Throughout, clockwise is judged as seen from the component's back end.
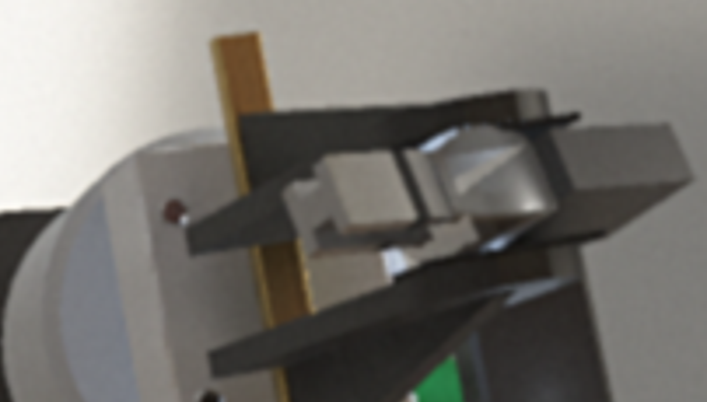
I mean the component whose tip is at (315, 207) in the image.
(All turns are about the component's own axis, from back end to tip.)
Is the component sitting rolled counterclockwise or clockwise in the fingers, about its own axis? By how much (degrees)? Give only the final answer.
15 degrees clockwise
